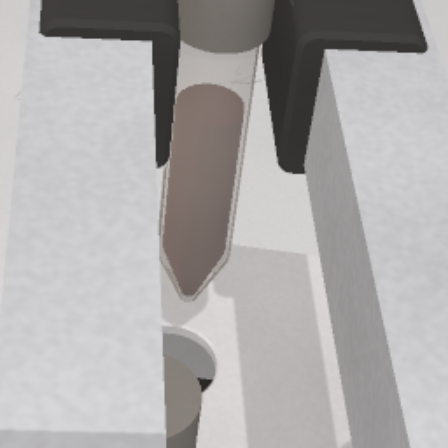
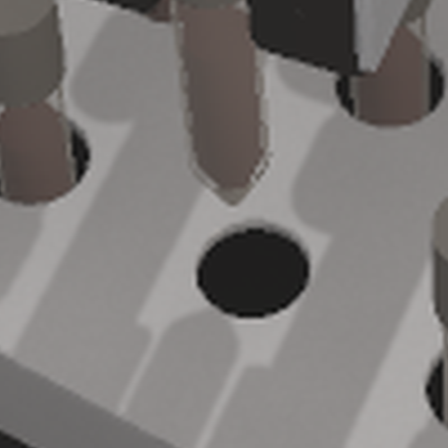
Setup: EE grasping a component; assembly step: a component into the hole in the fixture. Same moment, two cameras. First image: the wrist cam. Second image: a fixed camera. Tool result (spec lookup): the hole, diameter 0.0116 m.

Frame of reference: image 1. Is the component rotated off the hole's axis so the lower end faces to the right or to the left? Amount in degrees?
Left, 0.1 degrees

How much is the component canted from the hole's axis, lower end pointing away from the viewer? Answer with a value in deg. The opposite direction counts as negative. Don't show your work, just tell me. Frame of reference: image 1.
0.0

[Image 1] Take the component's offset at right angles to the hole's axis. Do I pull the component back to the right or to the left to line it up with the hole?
left

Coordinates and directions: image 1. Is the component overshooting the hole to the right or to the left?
right
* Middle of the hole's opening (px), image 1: (167, 362)
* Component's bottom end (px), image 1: (188, 295)
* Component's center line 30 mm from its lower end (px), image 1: (212, 83)
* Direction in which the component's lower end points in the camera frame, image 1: [-0.14, 0.78, 0.61]
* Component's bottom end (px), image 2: (233, 197)
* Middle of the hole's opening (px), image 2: (252, 267)
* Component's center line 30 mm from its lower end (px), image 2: (214, 14)
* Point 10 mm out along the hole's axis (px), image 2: (247, 212)
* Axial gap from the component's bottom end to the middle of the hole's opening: 0.0115 m
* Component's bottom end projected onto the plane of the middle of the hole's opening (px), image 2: (239, 262)
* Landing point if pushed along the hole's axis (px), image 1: (180, 363)
